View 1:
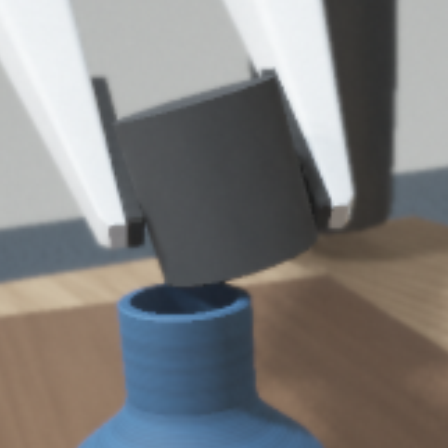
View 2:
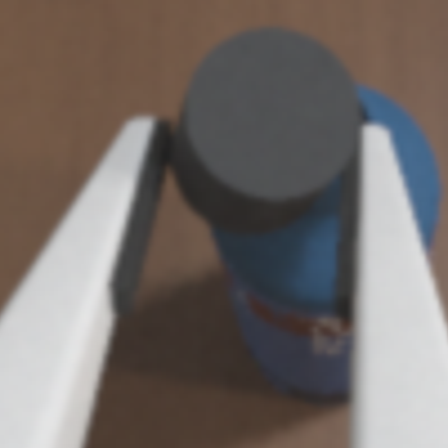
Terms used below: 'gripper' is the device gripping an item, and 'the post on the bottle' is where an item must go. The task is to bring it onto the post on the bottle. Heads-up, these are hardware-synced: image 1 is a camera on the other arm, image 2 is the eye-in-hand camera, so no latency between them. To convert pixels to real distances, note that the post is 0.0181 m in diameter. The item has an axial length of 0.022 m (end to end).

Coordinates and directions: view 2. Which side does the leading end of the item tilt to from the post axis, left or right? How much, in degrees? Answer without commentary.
left, 12°
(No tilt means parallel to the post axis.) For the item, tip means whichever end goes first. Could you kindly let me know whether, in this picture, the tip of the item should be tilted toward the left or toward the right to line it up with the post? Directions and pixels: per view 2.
The tip should be tilted toward the right.
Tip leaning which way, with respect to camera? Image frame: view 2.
Away from the camera.
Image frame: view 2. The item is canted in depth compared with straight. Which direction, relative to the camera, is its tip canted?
Away from the camera
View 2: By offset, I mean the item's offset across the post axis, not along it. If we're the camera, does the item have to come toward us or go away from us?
away from us
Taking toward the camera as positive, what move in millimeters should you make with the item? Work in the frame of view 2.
-4.5 mm
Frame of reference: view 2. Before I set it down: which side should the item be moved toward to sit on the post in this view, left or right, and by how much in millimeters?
Right, 10.5 millimeters
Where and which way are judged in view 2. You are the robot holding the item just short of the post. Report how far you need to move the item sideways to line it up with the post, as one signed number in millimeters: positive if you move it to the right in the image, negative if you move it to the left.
+10.5 mm
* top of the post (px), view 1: (184, 298)
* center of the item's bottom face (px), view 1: (241, 259)
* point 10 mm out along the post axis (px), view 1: (179, 224)
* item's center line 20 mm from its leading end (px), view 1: (199, 117)
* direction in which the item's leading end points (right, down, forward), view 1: [0.26, 0.89, 0.38]
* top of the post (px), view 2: (319, 125)
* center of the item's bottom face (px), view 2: (249, 156)
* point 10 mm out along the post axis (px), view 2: (317, 98)
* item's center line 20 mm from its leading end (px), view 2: (271, 116)
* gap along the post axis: 2.8 mm
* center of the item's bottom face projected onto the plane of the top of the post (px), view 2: (250, 164)
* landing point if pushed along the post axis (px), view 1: (242, 279)
